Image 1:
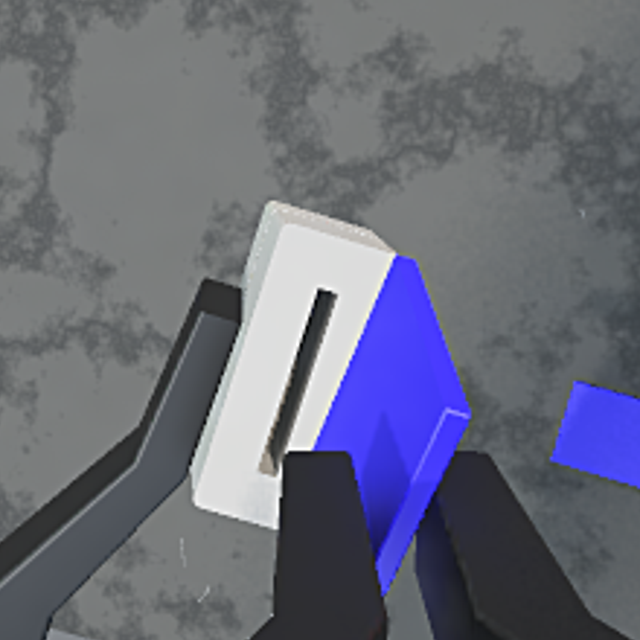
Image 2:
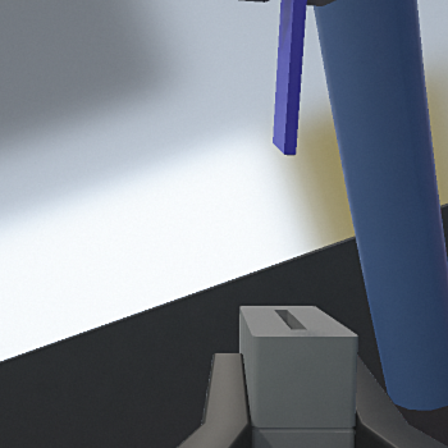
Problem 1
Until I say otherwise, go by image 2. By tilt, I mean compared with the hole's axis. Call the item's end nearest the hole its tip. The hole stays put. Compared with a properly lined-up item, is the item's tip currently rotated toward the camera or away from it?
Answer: The tip is rotated 12.5° away from the camera.

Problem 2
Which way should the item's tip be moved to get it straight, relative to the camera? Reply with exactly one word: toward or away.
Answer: toward

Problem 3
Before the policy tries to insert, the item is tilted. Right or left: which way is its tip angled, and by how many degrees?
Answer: Left, 2.9 degrees

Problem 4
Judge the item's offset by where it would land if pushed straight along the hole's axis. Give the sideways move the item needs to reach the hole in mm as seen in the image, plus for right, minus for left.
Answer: +2 mm

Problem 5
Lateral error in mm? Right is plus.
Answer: -2 mm

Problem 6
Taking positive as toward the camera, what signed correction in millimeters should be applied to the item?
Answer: +10 mm
